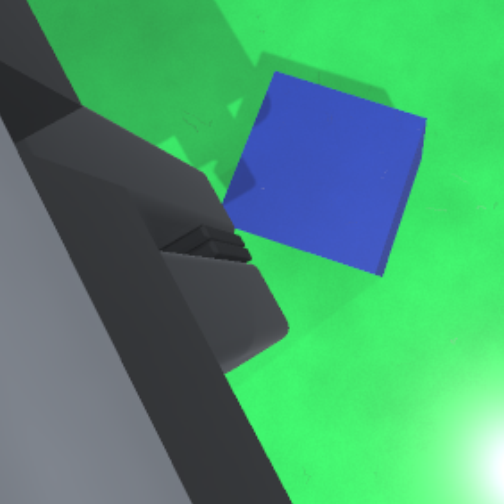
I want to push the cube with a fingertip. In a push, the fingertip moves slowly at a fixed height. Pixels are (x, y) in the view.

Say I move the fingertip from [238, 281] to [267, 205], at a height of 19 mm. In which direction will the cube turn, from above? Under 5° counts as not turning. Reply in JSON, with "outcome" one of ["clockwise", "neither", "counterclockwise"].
{"outcome": "clockwise"}
